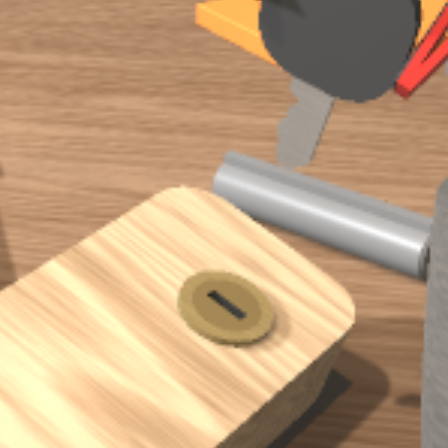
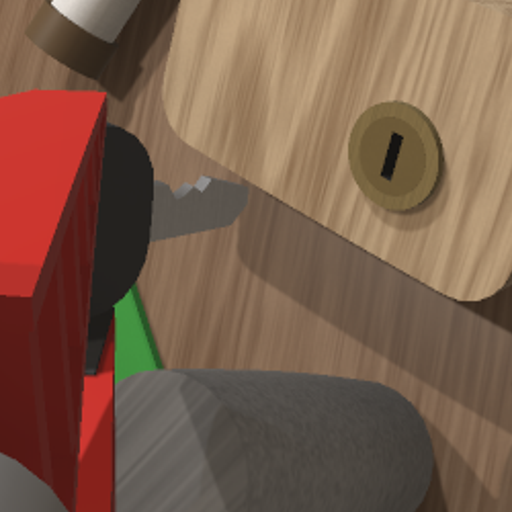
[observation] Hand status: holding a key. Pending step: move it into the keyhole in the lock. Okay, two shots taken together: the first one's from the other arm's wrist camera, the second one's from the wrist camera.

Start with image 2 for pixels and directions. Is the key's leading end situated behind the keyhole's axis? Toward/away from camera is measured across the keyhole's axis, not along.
yes

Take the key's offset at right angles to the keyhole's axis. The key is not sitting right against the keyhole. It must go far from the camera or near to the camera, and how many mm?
Near to the camera, by 0.8 mm.

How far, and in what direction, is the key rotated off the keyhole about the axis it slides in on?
10 degrees counterclockwise

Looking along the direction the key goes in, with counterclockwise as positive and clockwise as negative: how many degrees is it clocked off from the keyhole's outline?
10°
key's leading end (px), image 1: (285, 163)
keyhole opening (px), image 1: (226, 305)
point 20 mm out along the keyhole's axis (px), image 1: (256, 231)
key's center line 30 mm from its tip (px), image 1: (334, 31)
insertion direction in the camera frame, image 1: [-0.31, 0.73, 0.61]
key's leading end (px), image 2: (243, 193)
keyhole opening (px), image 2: (391, 156)
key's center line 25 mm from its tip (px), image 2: (109, 217)
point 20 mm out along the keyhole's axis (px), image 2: (321, 174)
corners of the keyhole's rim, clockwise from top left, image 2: (392, 131), (403, 136), (391, 181), (380, 175)
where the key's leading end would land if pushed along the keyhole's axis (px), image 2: (388, 157)
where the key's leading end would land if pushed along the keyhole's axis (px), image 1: (226, 307)
